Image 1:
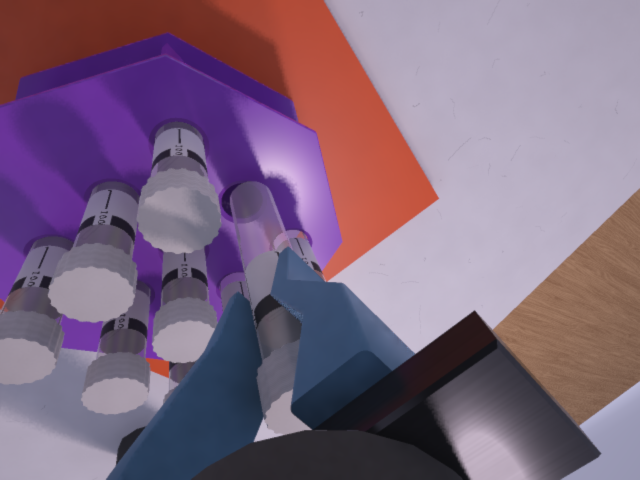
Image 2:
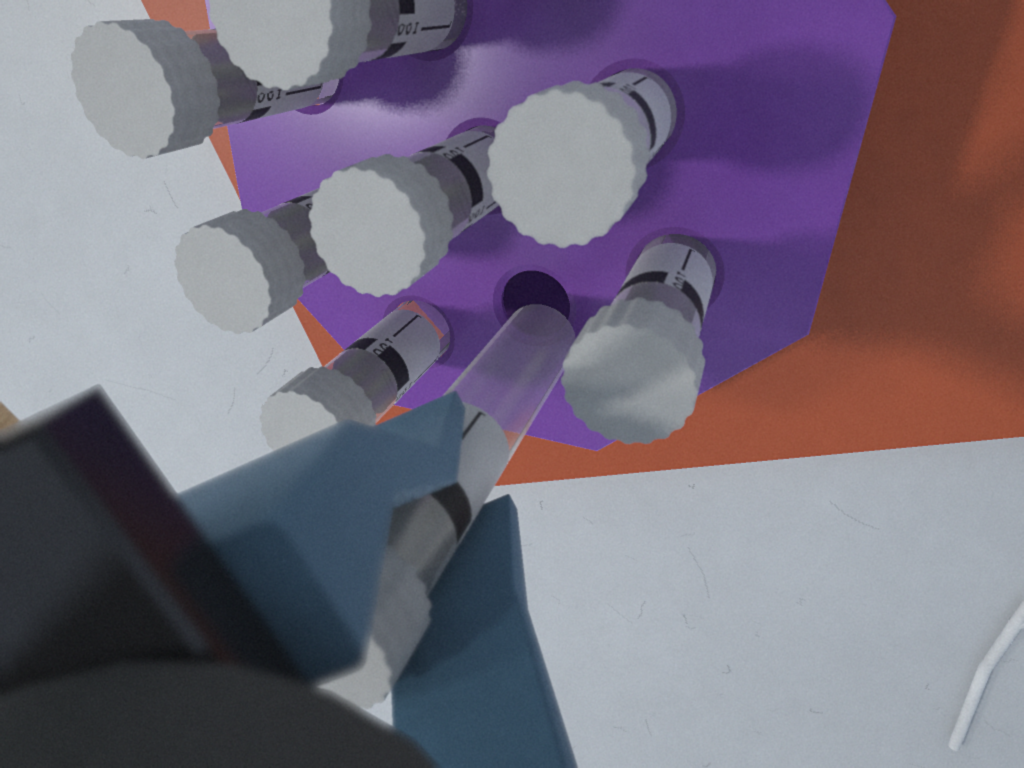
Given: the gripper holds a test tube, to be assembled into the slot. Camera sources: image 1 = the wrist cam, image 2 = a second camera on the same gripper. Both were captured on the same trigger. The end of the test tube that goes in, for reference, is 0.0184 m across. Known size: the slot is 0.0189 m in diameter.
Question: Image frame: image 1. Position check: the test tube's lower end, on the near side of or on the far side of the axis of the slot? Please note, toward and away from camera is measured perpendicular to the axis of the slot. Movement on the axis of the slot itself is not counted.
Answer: Near side

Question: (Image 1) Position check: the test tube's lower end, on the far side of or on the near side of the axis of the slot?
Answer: Near side
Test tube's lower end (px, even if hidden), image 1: (251, 199)
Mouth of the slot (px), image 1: (242, 202)
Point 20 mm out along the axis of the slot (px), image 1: (248, 227)
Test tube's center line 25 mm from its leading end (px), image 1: (260, 231)
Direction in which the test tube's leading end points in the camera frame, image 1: [-0.28, -0.58, 0.76]
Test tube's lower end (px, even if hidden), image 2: (541, 336)
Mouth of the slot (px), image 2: (533, 306)
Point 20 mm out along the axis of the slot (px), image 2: (507, 338)
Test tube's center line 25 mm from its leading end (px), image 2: (507, 383)
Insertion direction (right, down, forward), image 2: [0.35, -0.47, 0.81]
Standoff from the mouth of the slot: 7.2 mm
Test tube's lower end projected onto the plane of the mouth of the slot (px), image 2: (549, 325)
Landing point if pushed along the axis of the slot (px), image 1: (248, 191)

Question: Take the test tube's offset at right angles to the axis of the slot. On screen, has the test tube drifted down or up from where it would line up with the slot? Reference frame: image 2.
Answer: Down

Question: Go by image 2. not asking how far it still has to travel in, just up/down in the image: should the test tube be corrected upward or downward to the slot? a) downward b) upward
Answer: b

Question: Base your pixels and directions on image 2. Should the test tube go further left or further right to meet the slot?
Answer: left

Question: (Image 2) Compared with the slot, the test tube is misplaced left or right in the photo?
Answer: Right
